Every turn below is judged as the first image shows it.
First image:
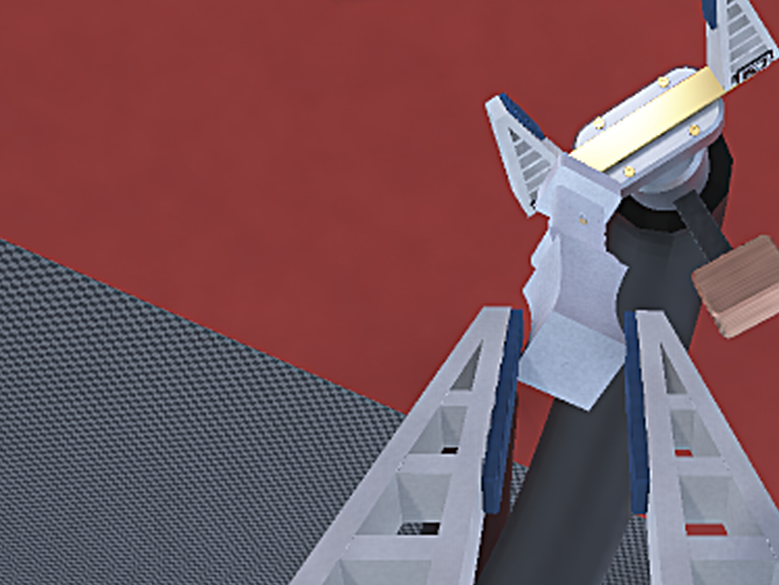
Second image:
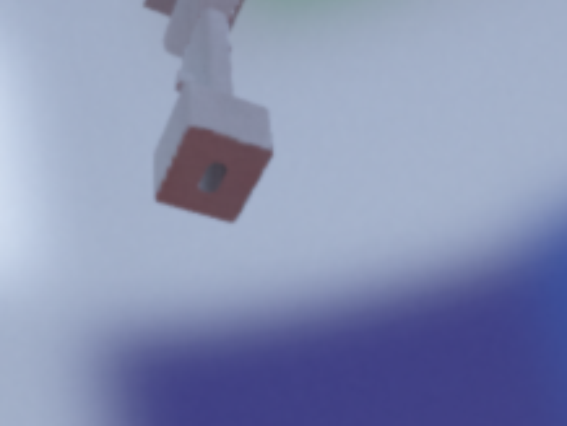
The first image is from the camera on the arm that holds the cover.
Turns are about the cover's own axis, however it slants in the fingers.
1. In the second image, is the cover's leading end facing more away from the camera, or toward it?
toward

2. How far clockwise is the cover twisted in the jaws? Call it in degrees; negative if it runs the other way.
+28

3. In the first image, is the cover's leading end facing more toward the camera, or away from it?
away
